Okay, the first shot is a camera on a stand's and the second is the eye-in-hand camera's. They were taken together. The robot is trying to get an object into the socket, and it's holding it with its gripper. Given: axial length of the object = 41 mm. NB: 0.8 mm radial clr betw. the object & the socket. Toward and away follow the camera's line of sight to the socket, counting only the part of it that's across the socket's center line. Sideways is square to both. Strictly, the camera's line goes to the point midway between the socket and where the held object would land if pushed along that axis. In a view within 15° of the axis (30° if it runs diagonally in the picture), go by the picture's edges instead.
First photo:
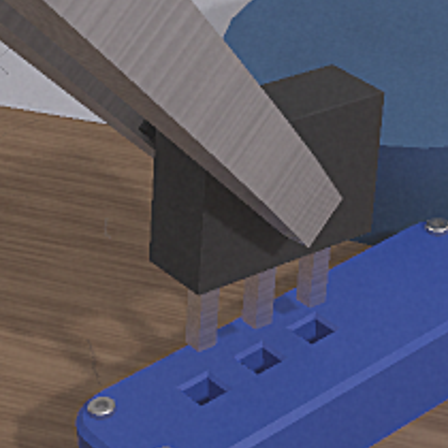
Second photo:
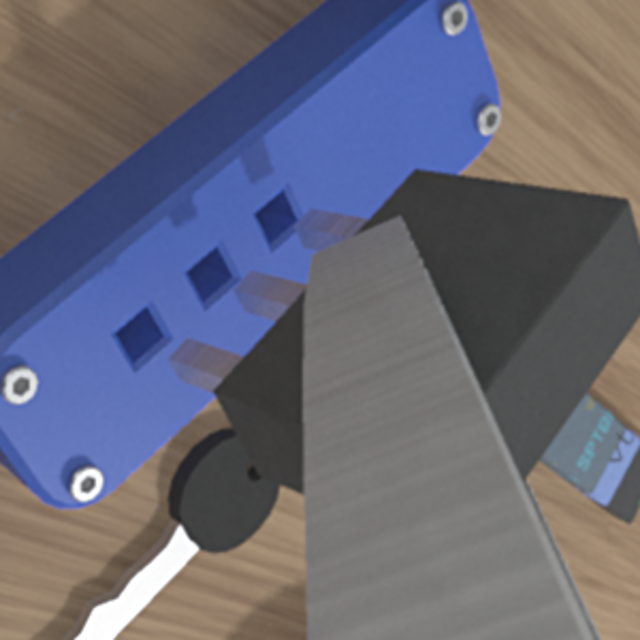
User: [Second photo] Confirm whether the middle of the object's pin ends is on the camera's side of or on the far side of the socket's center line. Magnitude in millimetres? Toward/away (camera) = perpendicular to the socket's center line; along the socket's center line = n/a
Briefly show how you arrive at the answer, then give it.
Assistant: The second photo: leading end at [248, 291], socket at [213, 275]
The first photo: leading end at [256, 321], socket at [260, 357]
Let g be the gap along the axis, d the offset away from the second photo's camera, and s the offset downward in the second photo
s ≈ 0.0 mm
In the second photo it looks 4.5 mm out along the axis: 0.64 g + 0.77 d = 4.5
In the first photo it looks 5.9 mm out along the axis: 0.79 g - 0.22 d - 0.57 s = 5.9
Solving: g = 7.4 mm, d = -0.3 mm
Answer: camera's side, 0.3 mm
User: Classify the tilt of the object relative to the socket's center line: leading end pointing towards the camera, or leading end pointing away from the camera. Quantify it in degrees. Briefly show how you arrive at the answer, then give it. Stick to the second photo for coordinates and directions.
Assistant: Leading end at [248, 291]
30 mm back along its center line: [456, 348]
If it were straight, that would be at [431, 373]
The difference has a component of 14.6 px away from the camera
At about 6.46 px/mm, that's 14.6 / 6.46 = 2.3 mm
Its back end leans asin(2.3 / 30) = 4° that way, so its leading end points towards the camera
Answer: towards, 4°
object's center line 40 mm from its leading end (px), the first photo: [273, 107]
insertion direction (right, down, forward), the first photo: [0.03, 0.90, 0.44]
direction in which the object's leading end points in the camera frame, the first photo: [-0.08, 0.93, 0.36]
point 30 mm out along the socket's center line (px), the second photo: [380, 351]
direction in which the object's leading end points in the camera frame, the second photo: [-0.65, -0.14, 0.75]
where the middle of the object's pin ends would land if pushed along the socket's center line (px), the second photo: [212, 275]
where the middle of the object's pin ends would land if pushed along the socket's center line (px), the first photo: [258, 356]
